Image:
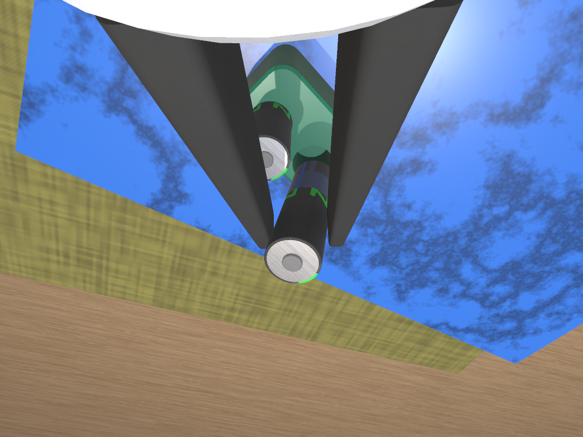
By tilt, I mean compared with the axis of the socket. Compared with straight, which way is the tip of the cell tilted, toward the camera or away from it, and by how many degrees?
Away from the camera, 5°
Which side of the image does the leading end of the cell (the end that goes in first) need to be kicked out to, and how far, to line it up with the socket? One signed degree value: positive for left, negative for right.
8°
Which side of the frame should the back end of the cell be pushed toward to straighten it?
Right
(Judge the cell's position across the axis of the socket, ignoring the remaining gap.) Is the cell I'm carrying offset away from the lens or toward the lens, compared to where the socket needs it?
It's offset away from the lens.
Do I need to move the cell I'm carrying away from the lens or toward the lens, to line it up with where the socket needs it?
I need to move it toward the lens.
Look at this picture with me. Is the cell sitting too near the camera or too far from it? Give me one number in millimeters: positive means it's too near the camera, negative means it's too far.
-3.8 mm
